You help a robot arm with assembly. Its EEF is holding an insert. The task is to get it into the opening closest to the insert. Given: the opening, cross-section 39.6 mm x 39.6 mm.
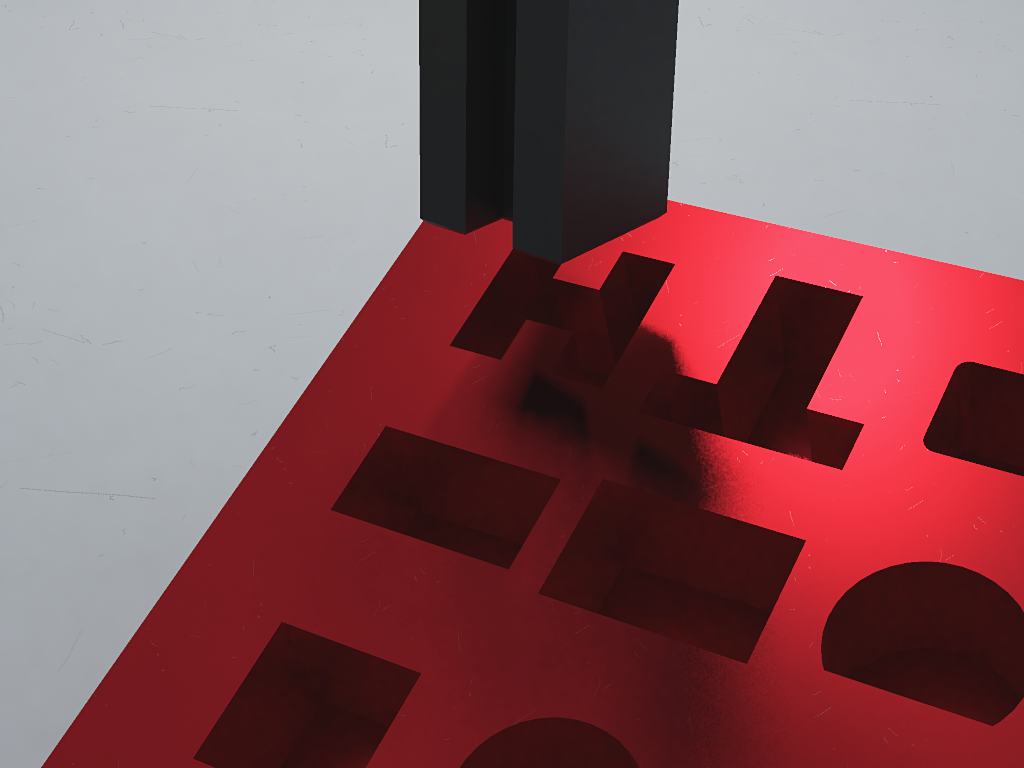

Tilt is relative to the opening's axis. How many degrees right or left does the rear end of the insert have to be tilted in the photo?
14° left.
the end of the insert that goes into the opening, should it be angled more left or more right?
right
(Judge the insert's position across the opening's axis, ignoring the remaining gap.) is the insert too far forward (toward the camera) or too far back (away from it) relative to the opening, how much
too far back, 1.1 mm
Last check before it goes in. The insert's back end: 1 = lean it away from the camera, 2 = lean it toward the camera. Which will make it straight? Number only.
2
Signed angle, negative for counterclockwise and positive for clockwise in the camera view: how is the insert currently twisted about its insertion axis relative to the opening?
9°
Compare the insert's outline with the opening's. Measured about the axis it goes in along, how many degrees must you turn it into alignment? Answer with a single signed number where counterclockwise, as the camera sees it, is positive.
+9 degrees
